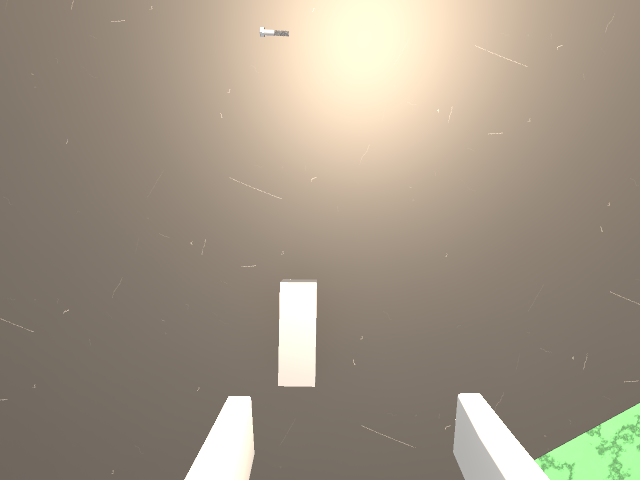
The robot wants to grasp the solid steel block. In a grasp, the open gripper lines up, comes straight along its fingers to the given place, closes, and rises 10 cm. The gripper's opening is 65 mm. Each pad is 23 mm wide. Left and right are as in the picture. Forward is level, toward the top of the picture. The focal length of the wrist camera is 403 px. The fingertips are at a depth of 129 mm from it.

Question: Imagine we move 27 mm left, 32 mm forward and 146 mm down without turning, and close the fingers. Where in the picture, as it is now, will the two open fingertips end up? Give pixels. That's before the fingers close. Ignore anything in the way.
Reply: (249, 284) and (344, 283)

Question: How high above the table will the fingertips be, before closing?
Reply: 22 mm

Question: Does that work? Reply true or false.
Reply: true

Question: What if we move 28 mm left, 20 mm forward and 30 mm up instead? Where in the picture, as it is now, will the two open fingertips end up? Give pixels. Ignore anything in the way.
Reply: (117, 398) and (380, 395)

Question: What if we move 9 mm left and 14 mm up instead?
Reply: (213, 448) and (440, 445)

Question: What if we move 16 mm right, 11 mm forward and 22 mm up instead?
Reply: (297, 421) and (541, 419)
